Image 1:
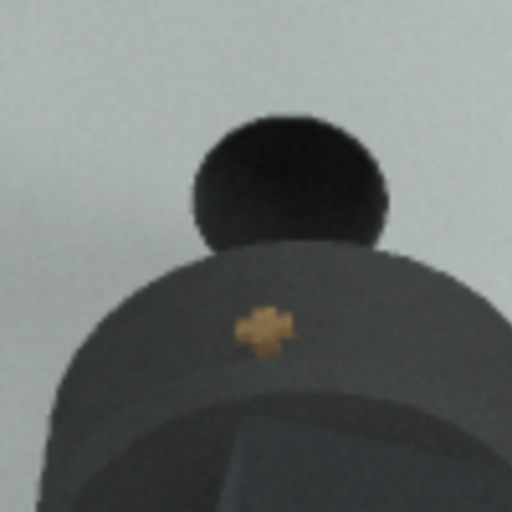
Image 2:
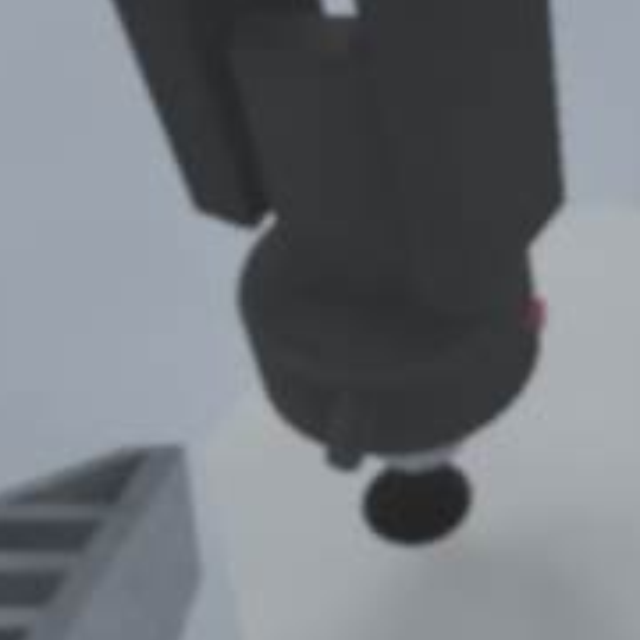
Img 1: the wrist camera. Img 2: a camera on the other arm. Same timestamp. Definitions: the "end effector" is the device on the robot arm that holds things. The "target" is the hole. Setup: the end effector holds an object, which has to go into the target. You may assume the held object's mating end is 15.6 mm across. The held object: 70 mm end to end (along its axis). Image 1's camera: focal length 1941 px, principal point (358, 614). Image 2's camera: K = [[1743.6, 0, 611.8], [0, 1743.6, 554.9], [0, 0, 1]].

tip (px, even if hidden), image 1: (304, 330)
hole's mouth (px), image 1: (290, 204)
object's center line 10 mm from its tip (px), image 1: (305, 402)
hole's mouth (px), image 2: (417, 500)
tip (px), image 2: (418, 430)
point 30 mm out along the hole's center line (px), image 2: (383, 372)
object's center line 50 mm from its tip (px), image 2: (359, 168)
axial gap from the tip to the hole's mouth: 16 mm
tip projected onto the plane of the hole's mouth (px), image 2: (435, 495)
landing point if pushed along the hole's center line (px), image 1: (307, 228)

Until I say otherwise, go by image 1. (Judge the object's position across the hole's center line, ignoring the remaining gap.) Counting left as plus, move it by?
2 mm

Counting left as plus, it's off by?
-2 mm

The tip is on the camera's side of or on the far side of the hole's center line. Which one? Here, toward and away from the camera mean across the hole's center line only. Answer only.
far side

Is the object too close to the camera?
No.

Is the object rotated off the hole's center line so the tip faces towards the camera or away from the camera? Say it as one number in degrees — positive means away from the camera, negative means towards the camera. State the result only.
0
